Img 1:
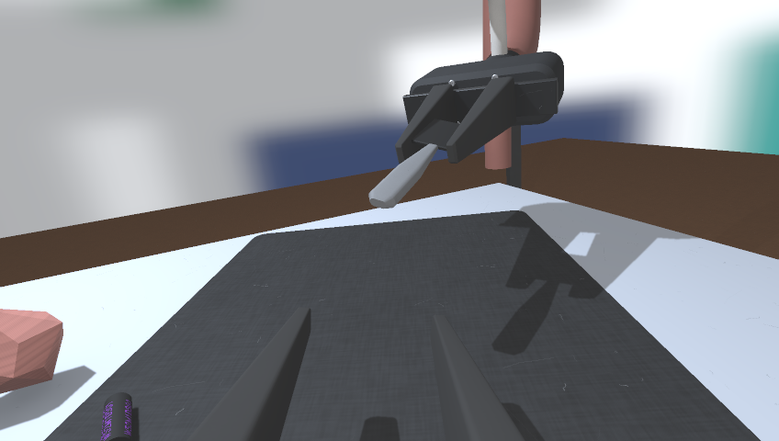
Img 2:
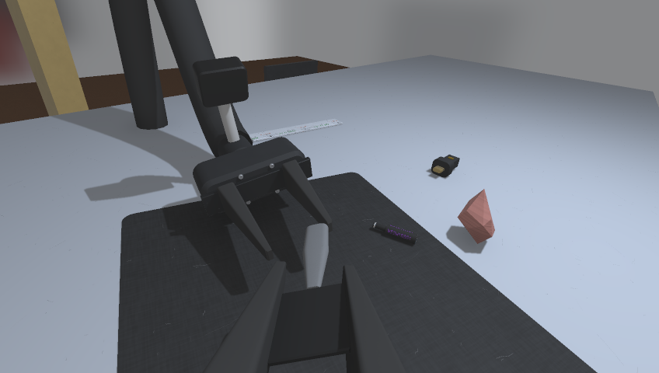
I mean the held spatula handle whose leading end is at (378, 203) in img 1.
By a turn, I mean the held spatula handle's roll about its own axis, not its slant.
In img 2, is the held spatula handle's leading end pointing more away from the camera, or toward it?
away

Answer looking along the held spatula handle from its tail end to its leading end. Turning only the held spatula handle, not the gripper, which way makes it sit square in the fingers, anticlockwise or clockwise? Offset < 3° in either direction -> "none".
clockwise

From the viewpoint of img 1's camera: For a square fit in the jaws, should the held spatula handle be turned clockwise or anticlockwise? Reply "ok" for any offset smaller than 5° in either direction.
anticlockwise

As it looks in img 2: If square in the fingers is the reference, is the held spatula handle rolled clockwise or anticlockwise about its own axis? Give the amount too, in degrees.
anticlockwise, 15°

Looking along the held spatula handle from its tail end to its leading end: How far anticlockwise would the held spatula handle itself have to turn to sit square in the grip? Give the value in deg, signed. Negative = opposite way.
-15

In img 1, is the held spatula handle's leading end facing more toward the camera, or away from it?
toward
